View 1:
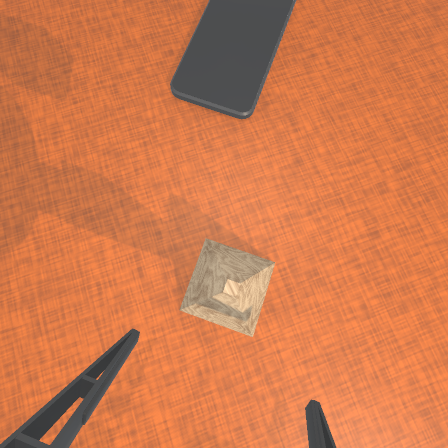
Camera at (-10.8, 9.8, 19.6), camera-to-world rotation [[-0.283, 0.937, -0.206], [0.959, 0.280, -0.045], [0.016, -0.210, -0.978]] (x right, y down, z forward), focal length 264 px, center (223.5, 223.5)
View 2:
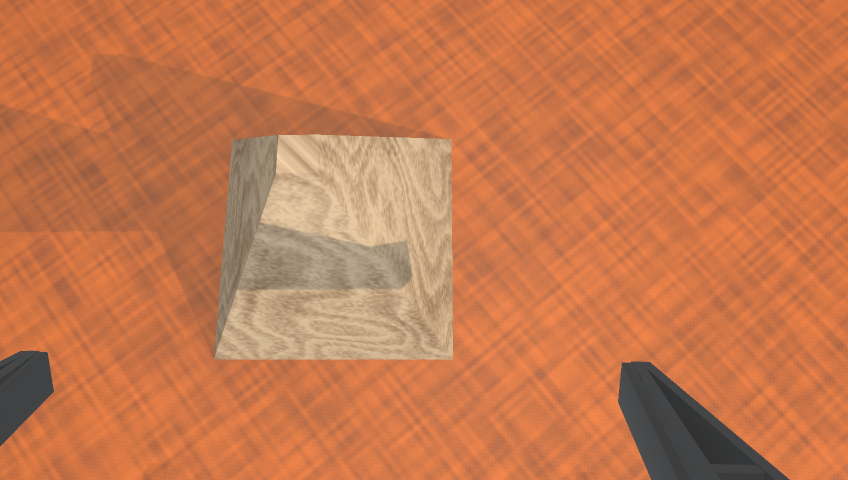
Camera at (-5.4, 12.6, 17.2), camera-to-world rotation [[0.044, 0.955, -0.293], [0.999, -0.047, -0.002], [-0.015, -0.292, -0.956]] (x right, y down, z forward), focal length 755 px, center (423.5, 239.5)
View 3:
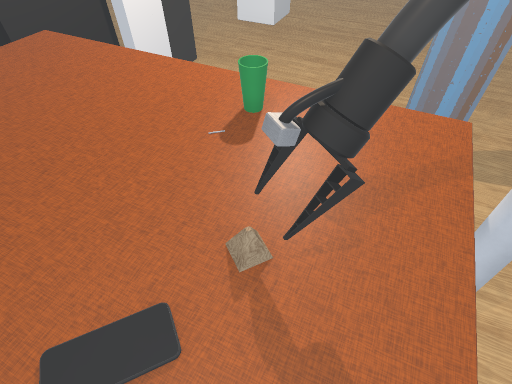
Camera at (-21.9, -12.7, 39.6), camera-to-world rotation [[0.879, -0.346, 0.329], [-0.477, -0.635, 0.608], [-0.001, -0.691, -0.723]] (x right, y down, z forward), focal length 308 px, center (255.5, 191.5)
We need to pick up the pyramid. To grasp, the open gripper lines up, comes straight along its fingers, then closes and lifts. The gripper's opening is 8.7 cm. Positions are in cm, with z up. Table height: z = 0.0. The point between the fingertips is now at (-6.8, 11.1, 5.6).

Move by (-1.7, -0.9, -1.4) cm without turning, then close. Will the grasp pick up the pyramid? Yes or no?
No

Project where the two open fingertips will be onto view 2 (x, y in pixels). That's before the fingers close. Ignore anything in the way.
(52, 289) and (540, 297)

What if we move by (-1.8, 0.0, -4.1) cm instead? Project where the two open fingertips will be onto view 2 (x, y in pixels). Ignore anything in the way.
(154, 308) and (565, 315)

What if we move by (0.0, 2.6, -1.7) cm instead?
(247, 376) and (745, 386)
